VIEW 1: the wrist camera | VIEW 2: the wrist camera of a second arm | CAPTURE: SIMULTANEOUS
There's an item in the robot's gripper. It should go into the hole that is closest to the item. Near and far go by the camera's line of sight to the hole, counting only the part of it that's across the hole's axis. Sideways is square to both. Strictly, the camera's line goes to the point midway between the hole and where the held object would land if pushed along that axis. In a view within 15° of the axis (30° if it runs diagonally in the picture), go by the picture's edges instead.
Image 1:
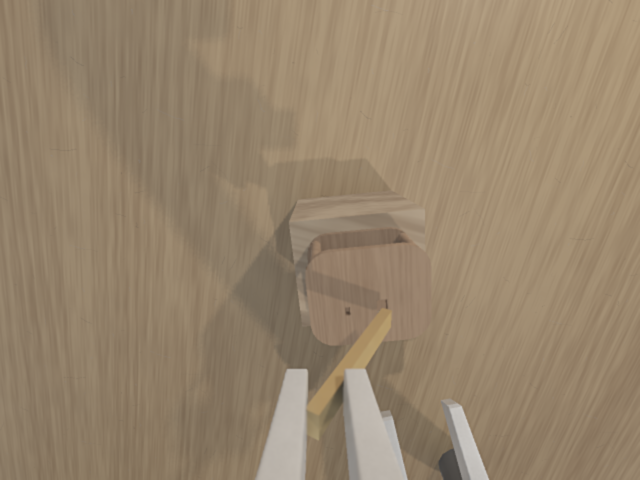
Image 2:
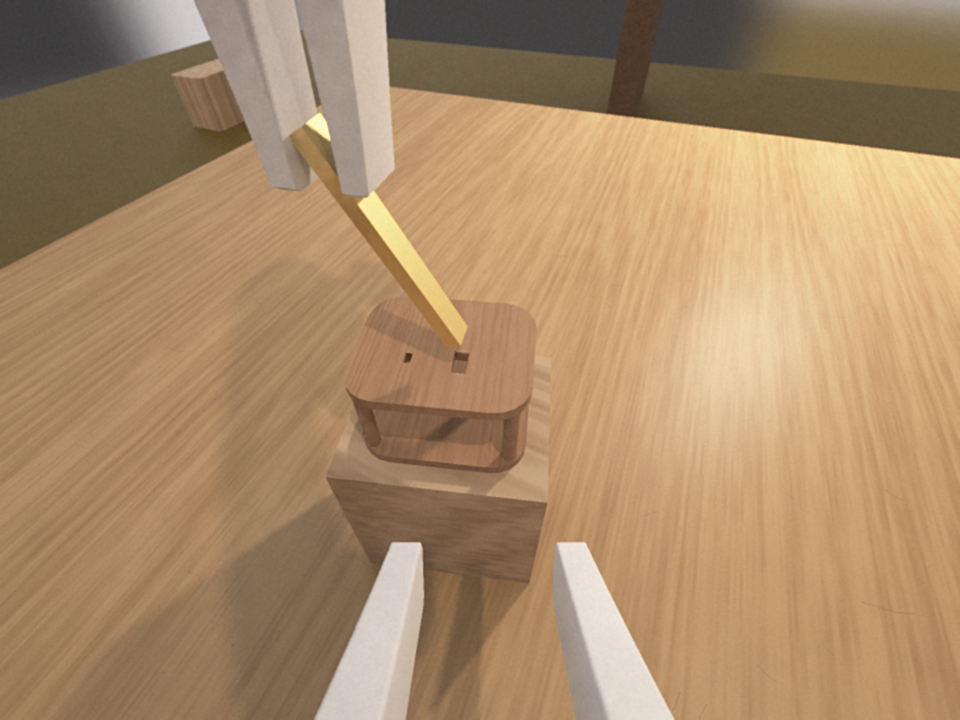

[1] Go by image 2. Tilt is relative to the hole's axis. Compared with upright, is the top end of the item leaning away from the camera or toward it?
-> away

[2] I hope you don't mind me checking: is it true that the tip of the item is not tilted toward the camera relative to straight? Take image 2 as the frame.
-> No
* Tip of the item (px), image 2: (458, 337)

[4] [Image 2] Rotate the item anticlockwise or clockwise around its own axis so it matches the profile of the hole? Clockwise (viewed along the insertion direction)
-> Anticlockwise
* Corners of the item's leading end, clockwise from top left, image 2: (455, 330), (467, 326), (460, 345), (448, 348)
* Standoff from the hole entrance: 10.0 mm
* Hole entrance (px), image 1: (382, 308)
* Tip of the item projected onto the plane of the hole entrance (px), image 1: (382, 306)
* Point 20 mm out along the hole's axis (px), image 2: (456, 313)
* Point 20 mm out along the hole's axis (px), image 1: (391, 331)
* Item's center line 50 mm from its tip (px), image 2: (349, 187)
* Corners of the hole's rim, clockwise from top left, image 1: (377, 300), (387, 299), (387, 315), (378, 316)
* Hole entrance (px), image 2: (459, 362)

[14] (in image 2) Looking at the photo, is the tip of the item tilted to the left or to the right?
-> To the right.

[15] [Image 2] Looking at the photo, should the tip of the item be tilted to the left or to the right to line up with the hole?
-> To the left.

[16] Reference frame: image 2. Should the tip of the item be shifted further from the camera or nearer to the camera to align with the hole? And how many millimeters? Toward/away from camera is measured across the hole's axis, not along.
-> Nearer, 0.8 mm

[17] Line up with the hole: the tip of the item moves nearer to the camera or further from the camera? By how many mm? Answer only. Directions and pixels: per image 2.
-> Nearer, 0.8 mm
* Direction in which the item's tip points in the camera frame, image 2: [0.48, 0.68, 0.55]
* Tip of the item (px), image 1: (386, 317)
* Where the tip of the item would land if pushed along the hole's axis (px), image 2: (459, 360)
